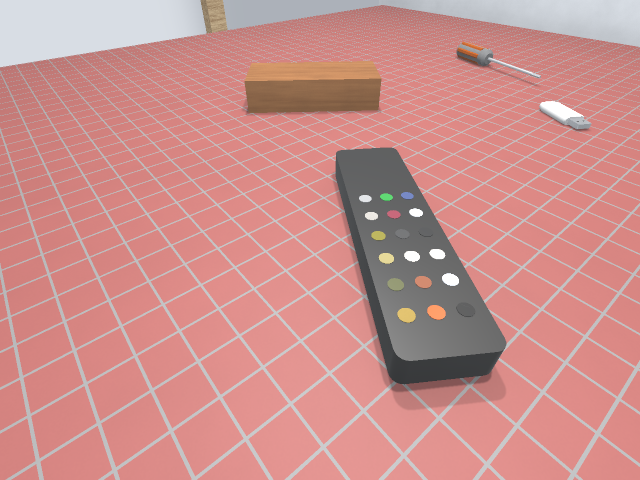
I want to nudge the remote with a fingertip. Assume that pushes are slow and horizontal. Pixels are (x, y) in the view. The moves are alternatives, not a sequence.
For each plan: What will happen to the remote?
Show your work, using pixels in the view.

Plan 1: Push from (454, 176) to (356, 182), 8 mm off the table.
Center of mass: (393, 231)
Looking along the push, its line passes 51 mm right of the center of mass.
Pushing on the right turns it counterclockwise.
Answer: It slides, and turns counterclockwise by about 25° (seen from above).

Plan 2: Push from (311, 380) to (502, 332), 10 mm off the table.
Center of mass: (393, 231)
Looking along the push, its line passes 71 mm right of the center of mass.
Pushing on the right turns it counterclockwise.
Answer: It slides, and turns counterclockwise by about 25° (seen from above).

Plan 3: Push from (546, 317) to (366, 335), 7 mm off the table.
Center of mass: (393, 231)
Looking along the push, its line passes 61 mm left of the center of mass.
Pushing on the left turns it clockwise.
Answer: It slides, and turns clockwise by about 30° (seen from above).

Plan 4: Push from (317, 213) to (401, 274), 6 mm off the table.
Center of mass: (393, 231)
Looking along the push, its line passes 19 mm right of the center of mass.
Pushing on the right turns it counterclockwise.
Answer: It slides, and turns counterclockwise by about 15° (seen from above).

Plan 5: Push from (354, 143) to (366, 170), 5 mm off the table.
Center of mass: (393, 231)
Looking along the push, its line passes 1 mm left of the center of mass.
That leaves almost no lever to turn it.
Answer: It slides along with almost no turn.

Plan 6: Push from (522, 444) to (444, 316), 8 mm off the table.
Center of mass: (393, 231)
The line of the push goes through the center of mass.
That leaves almost no lever to turn it.
Answer: It slides along with almost no turn.

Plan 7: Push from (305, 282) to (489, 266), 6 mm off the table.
Center of mass: (393, 231)
Looking along the push, its line passes 28 mm right of the center of mass.
Pushing on the right turns it counterclockwise.
Answer: It slides, and turns counterclockwise by about 45° (seen from above).

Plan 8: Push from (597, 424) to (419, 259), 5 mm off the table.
Center of mass: (393, 231)
The line of the push goes through the center of mass.
The fingertip meets that side 68° from head-on, so it slides along it, and the force ends up left of the center of mass.
That turns it clockwise.
Answer: It slides, and turns clockwise by about 15° (seen from above).
